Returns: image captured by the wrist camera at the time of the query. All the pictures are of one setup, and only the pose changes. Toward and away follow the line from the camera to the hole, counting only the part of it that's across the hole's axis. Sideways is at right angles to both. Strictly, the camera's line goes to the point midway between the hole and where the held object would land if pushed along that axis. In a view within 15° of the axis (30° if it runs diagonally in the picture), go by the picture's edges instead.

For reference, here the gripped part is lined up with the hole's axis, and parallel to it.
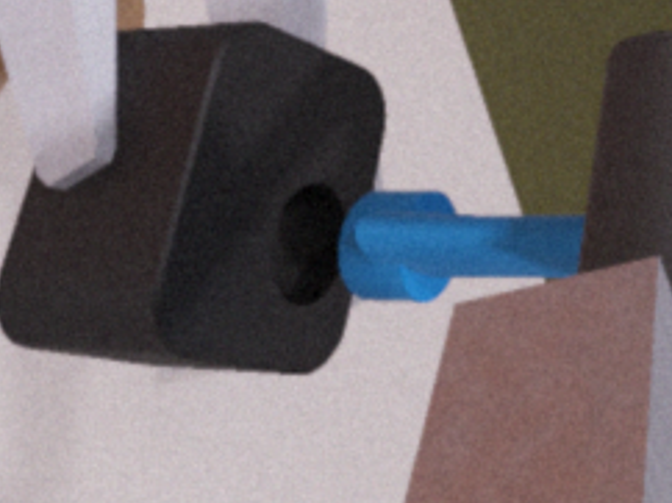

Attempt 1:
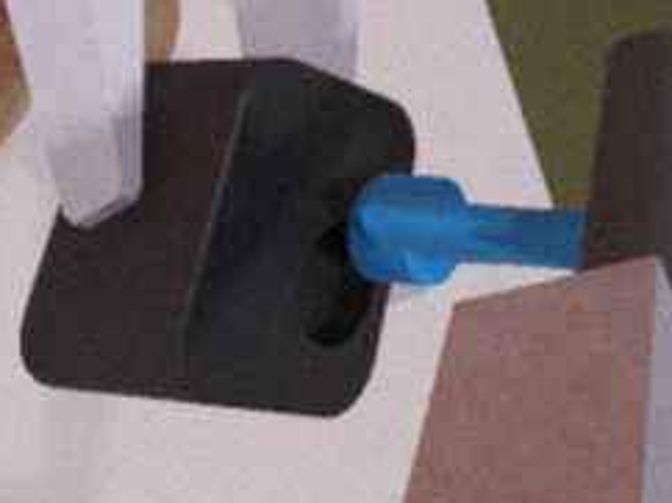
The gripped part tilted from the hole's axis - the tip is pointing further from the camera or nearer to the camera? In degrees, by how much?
Further, 2 deg

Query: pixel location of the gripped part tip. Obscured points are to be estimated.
[380, 226]

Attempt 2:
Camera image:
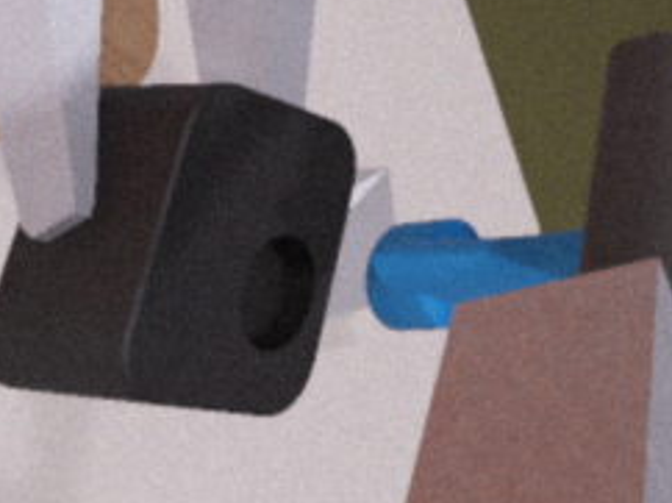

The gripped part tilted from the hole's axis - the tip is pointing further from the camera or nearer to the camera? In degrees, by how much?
Further, 7 deg

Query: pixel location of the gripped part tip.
[399, 276]

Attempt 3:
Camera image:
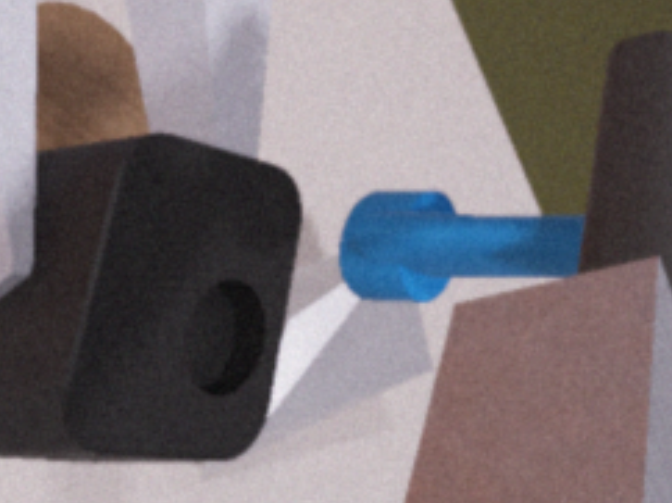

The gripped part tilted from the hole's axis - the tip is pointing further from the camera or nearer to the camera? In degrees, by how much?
Nearer, 4 deg

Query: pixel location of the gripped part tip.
[370, 244]

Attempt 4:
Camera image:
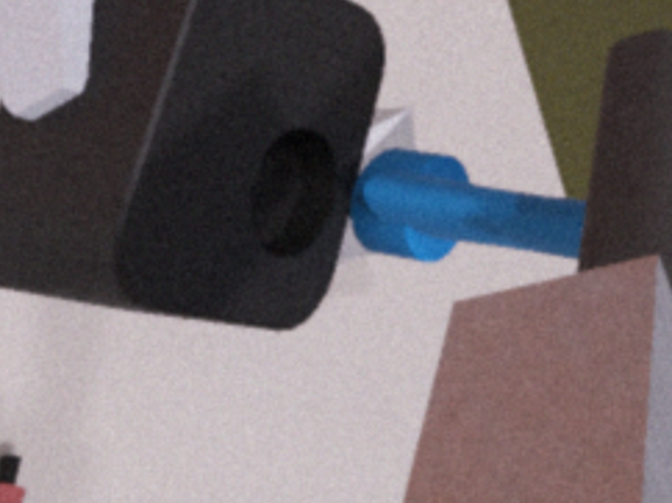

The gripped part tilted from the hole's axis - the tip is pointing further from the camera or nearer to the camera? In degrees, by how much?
Further, 2 deg

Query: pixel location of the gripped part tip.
[383, 199]

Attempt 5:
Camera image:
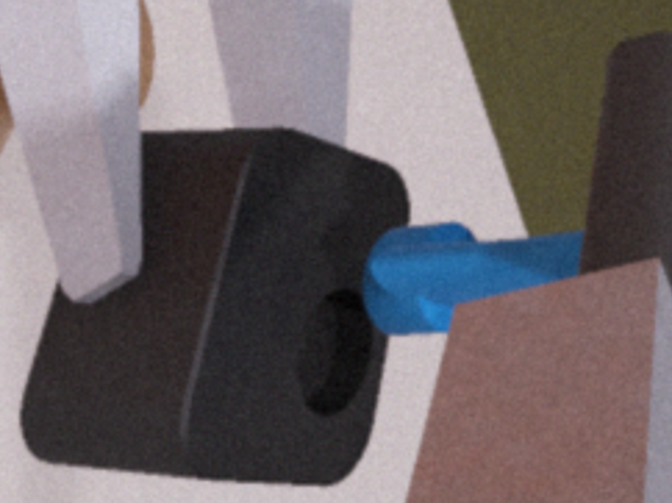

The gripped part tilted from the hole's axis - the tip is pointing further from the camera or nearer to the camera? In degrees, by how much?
Further, 7 deg

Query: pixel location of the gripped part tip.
[396, 280]
